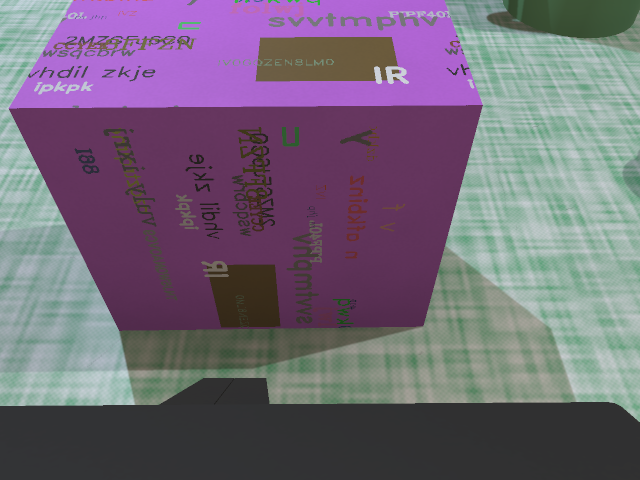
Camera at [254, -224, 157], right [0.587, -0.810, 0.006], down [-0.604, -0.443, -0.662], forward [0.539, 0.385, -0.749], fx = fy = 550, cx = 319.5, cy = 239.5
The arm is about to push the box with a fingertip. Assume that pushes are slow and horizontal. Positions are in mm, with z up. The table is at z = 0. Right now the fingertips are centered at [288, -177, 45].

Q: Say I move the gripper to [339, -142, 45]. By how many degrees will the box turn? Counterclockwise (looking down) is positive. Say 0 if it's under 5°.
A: 0

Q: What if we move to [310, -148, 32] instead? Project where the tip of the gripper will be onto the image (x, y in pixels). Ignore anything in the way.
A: [215, 294]

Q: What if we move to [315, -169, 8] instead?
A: [290, 366]

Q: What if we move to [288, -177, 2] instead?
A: [252, 463]

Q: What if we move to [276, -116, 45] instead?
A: [17, 295]

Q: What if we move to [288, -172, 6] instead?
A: [236, 445]

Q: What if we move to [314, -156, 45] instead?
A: [242, 272]
